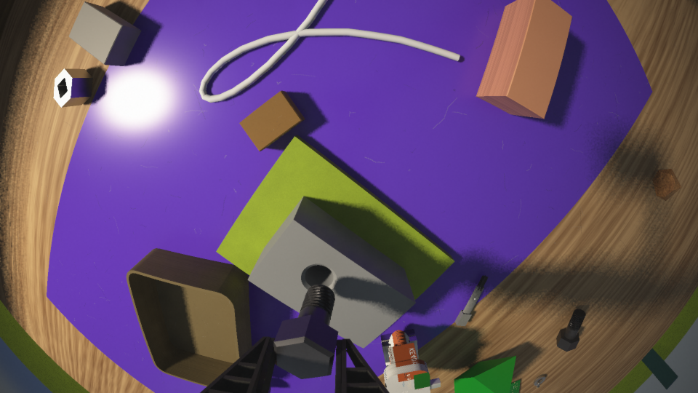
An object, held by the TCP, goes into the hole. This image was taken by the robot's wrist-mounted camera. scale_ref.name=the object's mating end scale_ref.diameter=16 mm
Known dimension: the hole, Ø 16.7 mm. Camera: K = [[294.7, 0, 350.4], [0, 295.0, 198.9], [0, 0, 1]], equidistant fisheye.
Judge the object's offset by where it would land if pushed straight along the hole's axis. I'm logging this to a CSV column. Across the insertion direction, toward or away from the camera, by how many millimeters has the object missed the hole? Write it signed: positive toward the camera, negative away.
-2

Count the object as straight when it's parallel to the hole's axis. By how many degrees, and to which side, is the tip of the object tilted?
5° to the right

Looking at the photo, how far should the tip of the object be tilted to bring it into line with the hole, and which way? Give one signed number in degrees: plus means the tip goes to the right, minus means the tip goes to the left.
-5°

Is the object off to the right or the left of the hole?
It's off to the right.

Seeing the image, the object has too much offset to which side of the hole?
The right

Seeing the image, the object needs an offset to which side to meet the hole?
The left
